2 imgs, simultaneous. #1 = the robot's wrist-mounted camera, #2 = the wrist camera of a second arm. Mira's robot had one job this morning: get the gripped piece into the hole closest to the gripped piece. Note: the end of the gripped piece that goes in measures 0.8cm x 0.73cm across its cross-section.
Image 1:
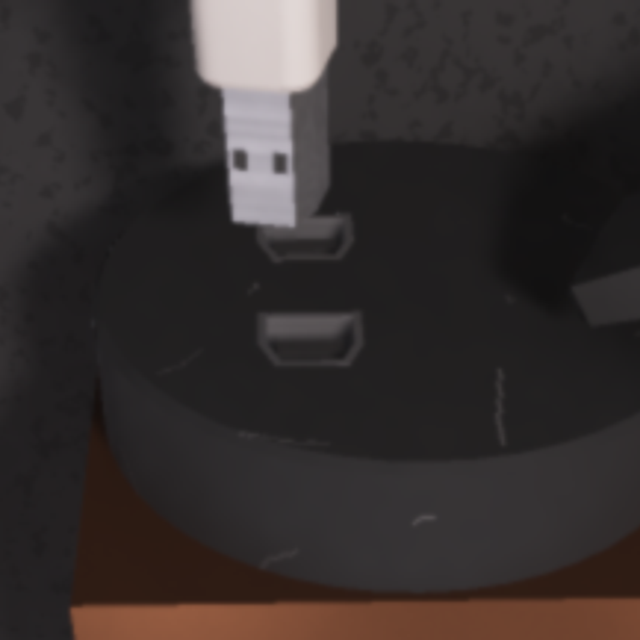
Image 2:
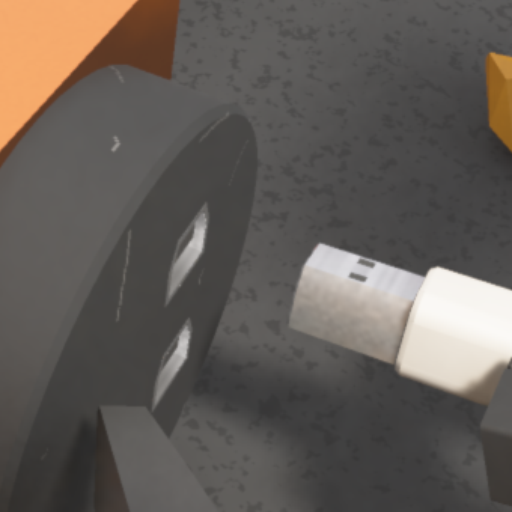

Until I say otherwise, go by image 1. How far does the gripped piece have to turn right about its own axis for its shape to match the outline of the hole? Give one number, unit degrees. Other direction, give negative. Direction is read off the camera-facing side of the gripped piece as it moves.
16

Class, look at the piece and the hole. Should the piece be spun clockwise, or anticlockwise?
anticlockwise

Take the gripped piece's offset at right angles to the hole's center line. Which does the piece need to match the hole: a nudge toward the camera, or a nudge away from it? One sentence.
It needs a nudge toward the camera.

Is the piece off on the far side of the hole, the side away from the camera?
Yes

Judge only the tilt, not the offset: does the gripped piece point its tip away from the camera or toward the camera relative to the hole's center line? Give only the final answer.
away

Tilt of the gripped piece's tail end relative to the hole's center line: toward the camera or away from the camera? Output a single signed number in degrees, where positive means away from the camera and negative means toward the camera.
-3

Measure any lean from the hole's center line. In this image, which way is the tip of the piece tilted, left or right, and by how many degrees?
Right, 3 degrees

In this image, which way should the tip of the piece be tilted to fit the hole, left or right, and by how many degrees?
Left, 3 degrees

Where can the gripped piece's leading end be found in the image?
[275, 204]

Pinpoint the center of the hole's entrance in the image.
[310, 338]

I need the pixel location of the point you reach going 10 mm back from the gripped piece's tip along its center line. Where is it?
[268, 87]

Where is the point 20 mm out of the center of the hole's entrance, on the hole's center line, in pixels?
[313, 119]

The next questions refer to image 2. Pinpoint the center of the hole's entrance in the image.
[188, 250]

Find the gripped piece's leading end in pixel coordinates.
[303, 281]

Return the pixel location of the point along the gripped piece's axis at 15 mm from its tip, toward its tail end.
[441, 328]

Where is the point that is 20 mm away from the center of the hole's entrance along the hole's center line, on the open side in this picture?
[361, 323]

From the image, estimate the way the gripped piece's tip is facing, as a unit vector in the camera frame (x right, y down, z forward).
[-0.87, -0.30, 0.40]

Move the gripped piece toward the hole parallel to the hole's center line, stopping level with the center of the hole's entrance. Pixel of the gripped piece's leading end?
[200, 239]

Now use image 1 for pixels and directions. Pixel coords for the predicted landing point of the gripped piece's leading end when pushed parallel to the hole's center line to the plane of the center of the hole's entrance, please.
[276, 333]
